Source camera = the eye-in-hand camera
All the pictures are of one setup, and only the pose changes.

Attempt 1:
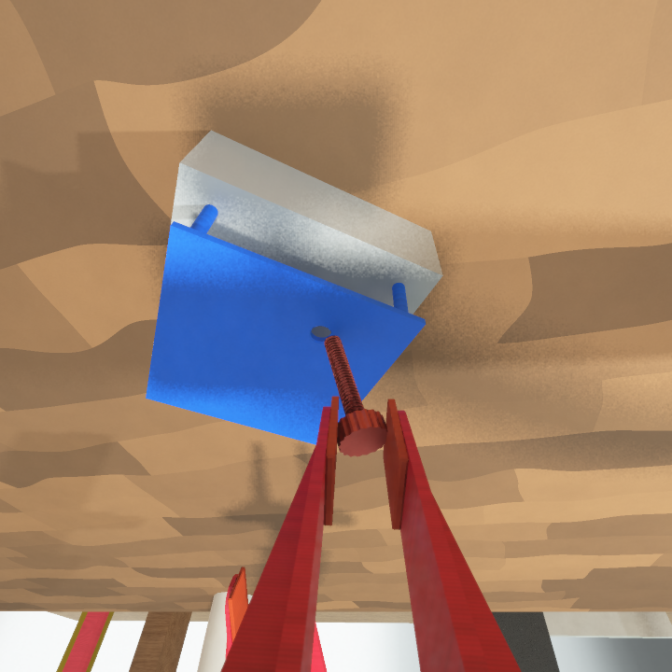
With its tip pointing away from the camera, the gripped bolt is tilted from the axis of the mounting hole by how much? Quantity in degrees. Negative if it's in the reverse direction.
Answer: 1

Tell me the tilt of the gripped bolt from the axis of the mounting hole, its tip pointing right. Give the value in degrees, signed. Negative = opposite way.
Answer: -16

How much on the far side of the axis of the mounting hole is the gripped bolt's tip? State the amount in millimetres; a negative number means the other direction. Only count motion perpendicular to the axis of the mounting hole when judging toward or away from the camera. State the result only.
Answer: -1.2

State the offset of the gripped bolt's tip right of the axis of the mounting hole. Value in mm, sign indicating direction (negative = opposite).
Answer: 4.2
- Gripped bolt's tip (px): (332, 341)

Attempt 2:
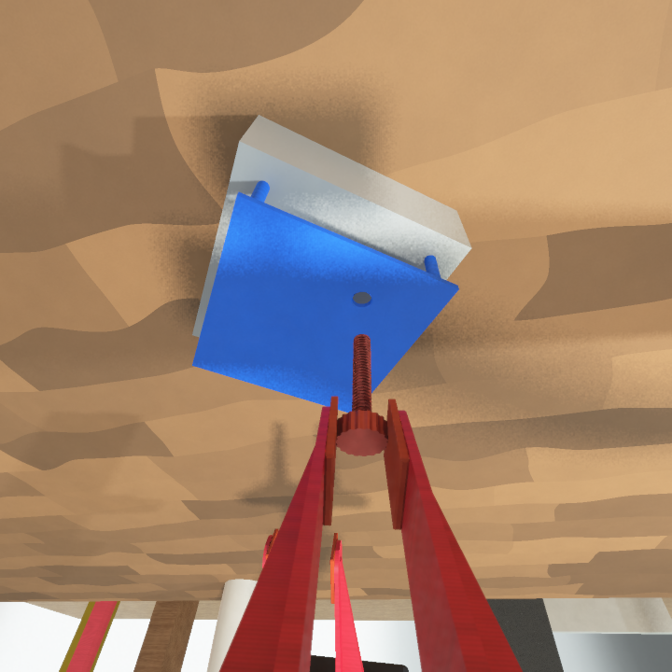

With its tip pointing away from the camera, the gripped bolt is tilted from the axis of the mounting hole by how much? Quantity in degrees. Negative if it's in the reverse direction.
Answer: 0

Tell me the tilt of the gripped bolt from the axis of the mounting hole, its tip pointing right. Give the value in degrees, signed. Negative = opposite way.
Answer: 0

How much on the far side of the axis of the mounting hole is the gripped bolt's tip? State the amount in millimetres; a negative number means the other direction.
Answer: 0.0

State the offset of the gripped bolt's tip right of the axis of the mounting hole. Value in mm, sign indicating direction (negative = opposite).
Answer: 0.0
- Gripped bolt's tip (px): (362, 339)

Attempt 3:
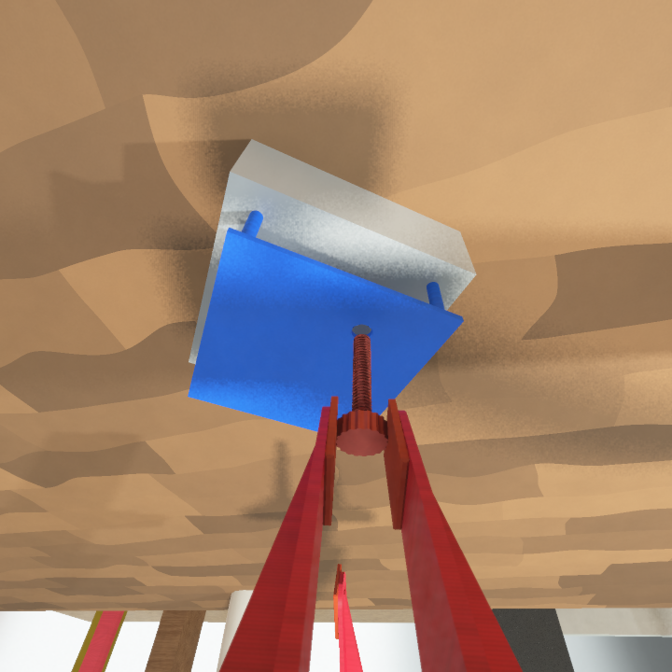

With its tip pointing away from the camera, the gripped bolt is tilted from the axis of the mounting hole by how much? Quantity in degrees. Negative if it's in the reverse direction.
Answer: 0

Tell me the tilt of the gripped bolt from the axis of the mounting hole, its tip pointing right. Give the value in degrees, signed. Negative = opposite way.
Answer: 0

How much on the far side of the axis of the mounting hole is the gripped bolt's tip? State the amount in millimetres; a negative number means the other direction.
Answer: -4.5

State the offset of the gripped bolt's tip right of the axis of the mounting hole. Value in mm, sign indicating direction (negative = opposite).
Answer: 0.1
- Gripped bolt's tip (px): (362, 339)

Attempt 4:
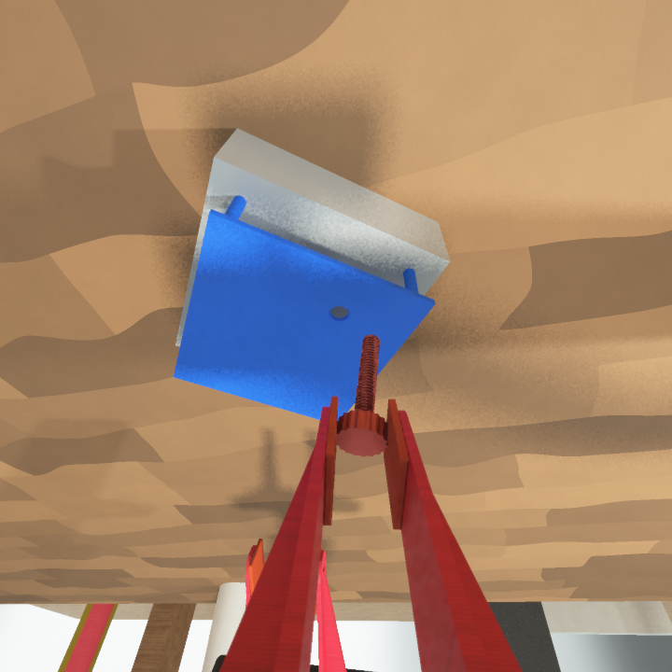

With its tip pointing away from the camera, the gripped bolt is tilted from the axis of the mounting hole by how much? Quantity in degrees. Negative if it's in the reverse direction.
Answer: 0

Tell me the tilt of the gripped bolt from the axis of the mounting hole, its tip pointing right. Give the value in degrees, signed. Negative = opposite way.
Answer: 5

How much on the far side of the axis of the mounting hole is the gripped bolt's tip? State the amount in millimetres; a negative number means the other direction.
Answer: -3.8

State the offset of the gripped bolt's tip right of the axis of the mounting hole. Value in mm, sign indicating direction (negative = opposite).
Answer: 12.0
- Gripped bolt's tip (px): (371, 340)

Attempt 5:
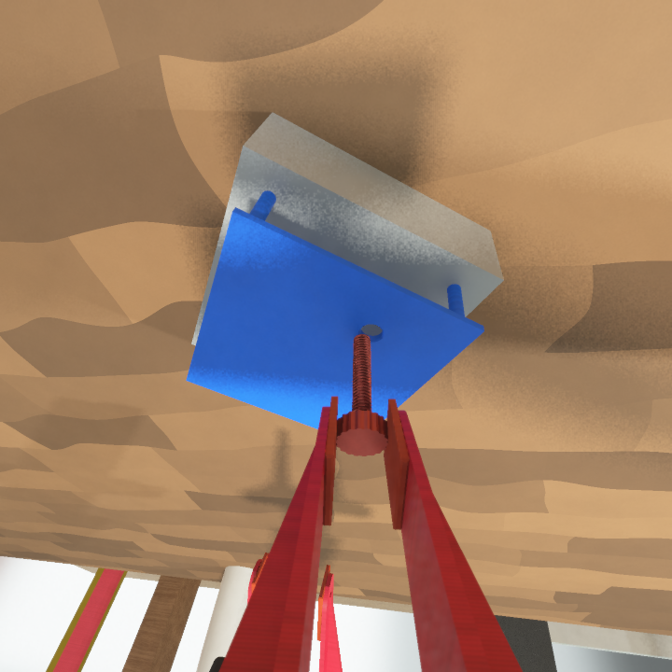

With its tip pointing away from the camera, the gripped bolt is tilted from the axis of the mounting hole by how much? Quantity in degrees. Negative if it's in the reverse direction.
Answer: 2

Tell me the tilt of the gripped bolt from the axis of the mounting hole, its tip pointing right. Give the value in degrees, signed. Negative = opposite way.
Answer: -5

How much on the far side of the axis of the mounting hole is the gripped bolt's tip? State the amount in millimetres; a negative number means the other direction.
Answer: 2.8

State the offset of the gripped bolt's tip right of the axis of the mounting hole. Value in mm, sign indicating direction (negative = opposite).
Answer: -2.9
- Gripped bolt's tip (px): (362, 339)
